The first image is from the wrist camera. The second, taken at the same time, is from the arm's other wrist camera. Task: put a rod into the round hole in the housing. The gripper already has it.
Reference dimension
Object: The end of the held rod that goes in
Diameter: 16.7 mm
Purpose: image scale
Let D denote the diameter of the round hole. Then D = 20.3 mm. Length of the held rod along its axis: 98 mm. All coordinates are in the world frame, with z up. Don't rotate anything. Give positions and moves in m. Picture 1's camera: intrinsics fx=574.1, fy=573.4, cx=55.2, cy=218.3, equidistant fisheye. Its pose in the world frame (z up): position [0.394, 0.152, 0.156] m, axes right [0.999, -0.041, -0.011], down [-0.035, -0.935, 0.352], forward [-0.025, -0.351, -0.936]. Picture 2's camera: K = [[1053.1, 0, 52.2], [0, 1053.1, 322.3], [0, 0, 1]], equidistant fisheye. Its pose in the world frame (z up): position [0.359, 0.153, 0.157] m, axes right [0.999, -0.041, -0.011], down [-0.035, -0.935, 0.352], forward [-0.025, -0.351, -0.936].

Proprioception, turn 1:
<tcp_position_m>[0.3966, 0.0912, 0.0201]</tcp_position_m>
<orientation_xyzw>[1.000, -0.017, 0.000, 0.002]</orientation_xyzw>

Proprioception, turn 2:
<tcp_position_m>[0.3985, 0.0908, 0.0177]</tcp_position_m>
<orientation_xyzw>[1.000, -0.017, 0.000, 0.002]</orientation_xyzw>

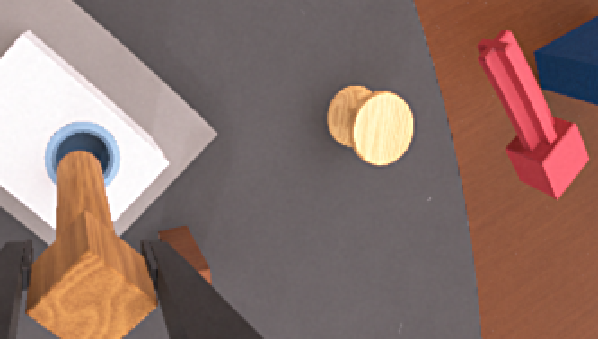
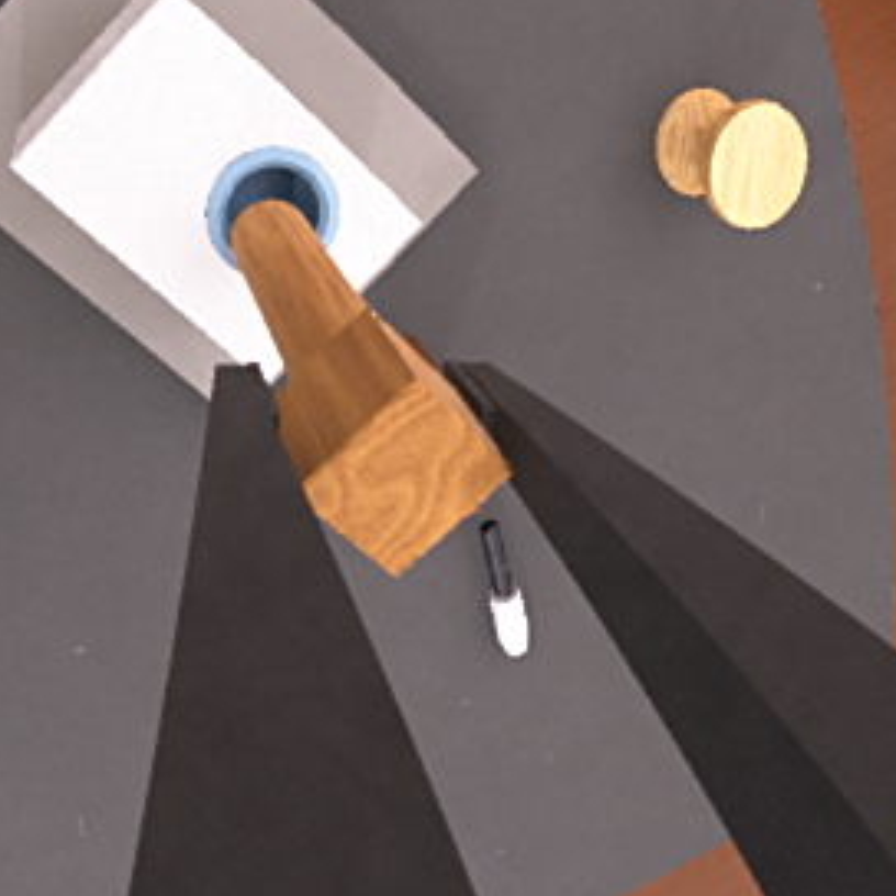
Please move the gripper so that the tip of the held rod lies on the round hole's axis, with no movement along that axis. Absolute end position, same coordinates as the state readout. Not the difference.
[0.4000, 0.0950, 0.0177]
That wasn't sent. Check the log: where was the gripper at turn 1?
[0.3966, 0.0912, 0.0201]
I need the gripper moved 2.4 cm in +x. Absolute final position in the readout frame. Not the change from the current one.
[0.4225, 0.0908, 0.0177]
